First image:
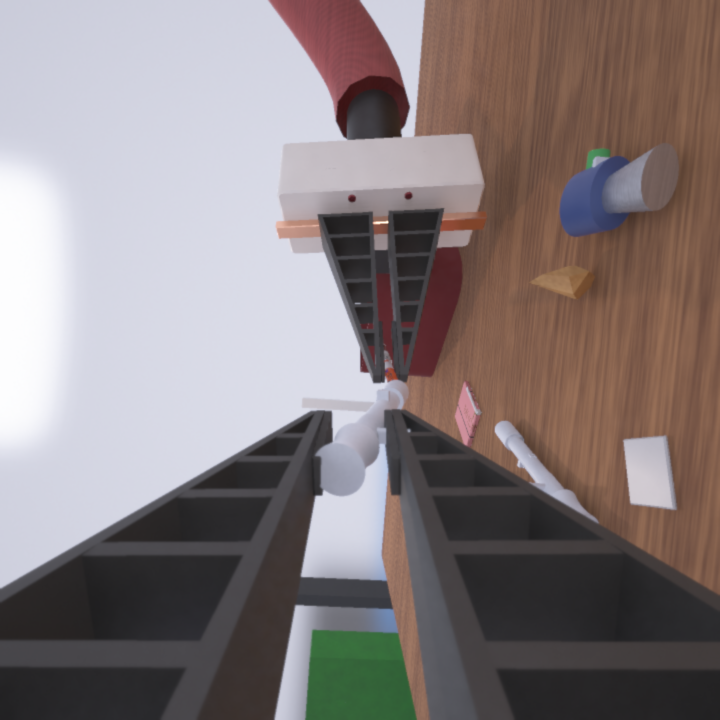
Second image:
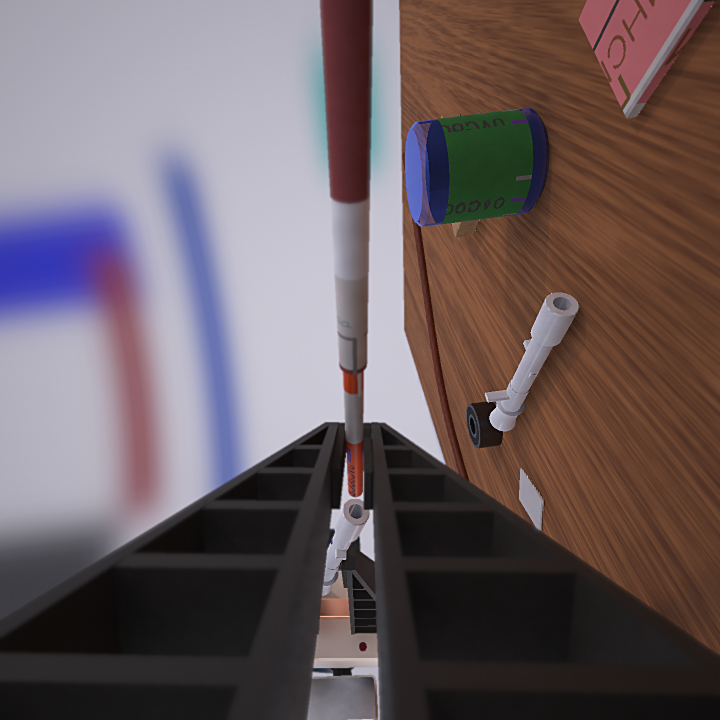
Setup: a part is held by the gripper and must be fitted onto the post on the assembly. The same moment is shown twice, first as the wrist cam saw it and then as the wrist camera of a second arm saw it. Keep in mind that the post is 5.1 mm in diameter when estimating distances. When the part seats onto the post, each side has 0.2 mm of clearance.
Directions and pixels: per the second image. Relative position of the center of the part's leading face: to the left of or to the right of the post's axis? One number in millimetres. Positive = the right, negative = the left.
0.1

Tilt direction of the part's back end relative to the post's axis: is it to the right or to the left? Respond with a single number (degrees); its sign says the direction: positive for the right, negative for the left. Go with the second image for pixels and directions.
-13

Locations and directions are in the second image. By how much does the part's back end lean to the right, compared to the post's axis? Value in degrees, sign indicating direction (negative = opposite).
-13
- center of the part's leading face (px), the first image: [396, 392]
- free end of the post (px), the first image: [393, 384]
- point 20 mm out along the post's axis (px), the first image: [396, 393]
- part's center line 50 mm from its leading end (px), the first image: [370, 427]
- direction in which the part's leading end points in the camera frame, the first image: [0.25, -0.12, 0.96]
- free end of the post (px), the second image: [355, 490]
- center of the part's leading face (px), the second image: [356, 511]
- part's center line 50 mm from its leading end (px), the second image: [332, 559]
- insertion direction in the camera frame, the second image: [-0.01, -0.70, -0.71]
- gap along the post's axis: 16.5 mm
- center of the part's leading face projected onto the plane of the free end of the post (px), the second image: [355, 490]
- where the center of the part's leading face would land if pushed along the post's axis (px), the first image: [393, 384]
